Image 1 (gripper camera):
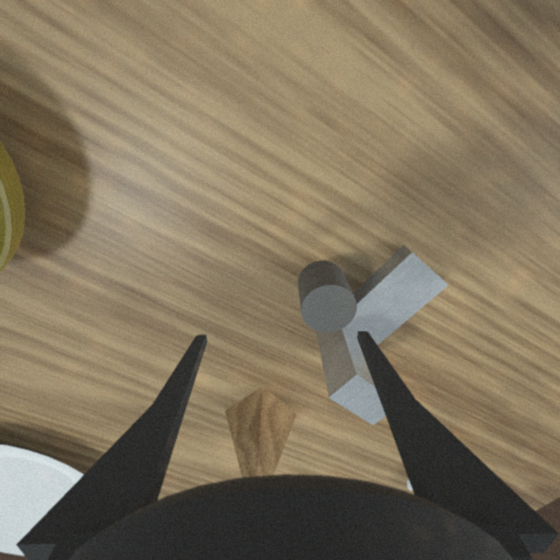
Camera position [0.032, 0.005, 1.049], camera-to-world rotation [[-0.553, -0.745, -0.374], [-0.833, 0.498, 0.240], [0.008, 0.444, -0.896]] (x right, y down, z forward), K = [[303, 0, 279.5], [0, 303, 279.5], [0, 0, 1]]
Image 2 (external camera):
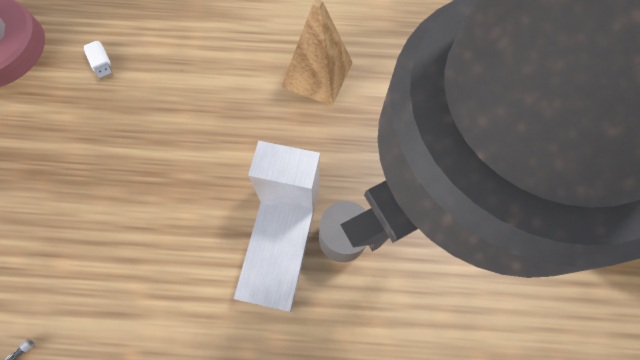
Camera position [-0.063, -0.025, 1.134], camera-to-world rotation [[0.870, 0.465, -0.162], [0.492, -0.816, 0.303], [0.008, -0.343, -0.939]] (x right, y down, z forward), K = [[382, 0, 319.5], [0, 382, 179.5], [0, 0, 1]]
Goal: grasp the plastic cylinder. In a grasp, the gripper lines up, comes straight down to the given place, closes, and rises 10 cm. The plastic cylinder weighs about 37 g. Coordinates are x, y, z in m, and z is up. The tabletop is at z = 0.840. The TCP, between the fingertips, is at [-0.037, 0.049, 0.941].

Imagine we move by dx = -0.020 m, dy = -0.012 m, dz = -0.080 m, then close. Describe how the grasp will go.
A finger catches its edge, and pushes it aside.

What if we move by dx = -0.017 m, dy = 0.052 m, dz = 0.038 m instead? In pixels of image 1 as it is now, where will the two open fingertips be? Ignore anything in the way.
[110, 487] and [279, 483]

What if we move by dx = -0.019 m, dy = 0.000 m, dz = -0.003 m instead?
[234, 360] and [374, 357]

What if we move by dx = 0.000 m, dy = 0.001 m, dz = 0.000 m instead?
[204, 338] and [355, 335]

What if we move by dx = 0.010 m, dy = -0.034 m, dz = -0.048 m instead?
[261, 242] and [383, 239]

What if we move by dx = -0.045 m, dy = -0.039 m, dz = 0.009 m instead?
[337, 378] and [488, 374]

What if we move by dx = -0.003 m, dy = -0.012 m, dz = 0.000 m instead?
[233, 329] and [386, 325]

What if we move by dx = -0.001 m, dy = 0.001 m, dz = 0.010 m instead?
[200, 357] and [361, 353]

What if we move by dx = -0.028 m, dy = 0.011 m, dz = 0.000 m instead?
[225, 386] and [363, 383]
